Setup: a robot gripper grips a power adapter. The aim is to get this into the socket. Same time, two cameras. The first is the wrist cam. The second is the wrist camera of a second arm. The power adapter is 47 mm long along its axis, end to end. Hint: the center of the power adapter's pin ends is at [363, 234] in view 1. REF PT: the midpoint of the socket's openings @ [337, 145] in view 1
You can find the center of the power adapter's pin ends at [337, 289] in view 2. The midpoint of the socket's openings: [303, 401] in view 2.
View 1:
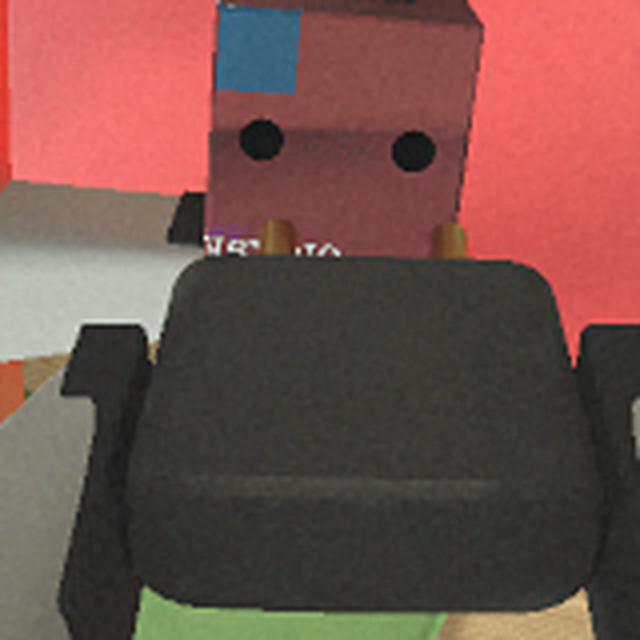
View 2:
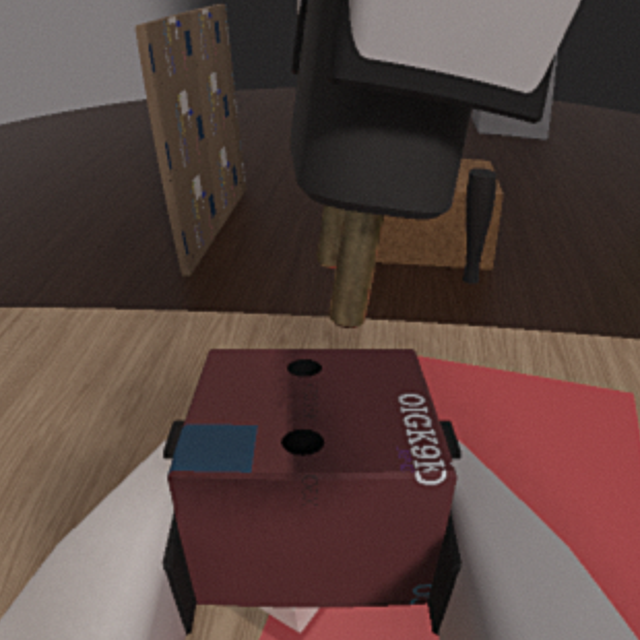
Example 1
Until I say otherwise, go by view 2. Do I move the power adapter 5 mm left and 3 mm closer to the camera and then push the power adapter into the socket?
No. Swing the power adapter's rear end 7° left, pivoting on its tip. Turn it 4° clockwise, as seen from its rear end. Then make that move, and slide it straight in.
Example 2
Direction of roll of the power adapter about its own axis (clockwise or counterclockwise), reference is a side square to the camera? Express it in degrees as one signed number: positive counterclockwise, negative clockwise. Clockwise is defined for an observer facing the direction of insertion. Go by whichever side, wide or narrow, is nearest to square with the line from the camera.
+10
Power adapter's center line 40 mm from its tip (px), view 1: [363, 494]
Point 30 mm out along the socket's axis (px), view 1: [342, 250]
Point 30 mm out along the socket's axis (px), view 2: [301, 190]
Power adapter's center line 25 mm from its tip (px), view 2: [366, 102]
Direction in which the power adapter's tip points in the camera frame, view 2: [-0.12, 0.84, 0.53]
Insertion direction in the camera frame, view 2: [0.00, 0.86, 0.51]
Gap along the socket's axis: 16 mm
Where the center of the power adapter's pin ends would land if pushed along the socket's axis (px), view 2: [335, 389]
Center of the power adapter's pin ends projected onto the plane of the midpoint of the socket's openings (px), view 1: [358, 181]
